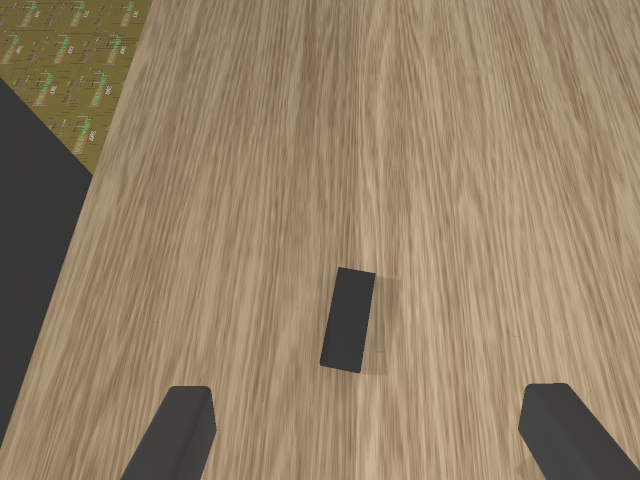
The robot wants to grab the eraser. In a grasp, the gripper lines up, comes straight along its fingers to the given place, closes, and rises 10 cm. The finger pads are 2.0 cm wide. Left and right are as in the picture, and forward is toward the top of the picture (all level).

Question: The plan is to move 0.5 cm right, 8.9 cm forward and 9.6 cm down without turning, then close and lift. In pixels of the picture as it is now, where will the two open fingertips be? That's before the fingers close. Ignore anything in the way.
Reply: [279, 264] and [434, 261]

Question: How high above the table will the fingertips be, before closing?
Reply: 1.4 cm

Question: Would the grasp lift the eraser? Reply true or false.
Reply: true

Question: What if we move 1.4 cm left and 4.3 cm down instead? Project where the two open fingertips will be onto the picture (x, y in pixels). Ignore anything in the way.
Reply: [210, 413] and [443, 412]

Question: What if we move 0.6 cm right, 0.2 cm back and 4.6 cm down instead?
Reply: [258, 419] and [490, 418]
